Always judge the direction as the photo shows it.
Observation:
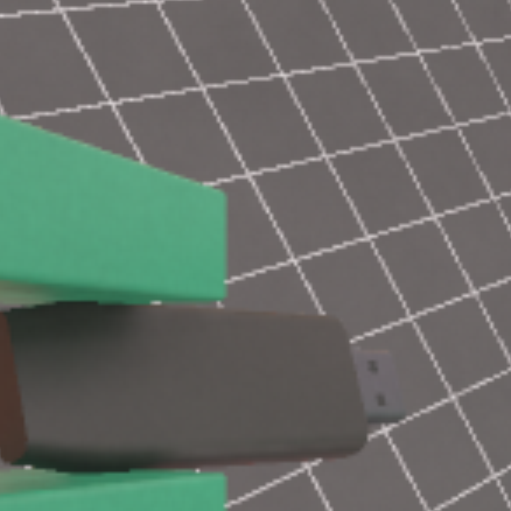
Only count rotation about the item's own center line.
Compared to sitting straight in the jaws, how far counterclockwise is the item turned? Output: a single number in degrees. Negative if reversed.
+19

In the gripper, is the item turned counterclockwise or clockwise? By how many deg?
Counterclockwise, 19°
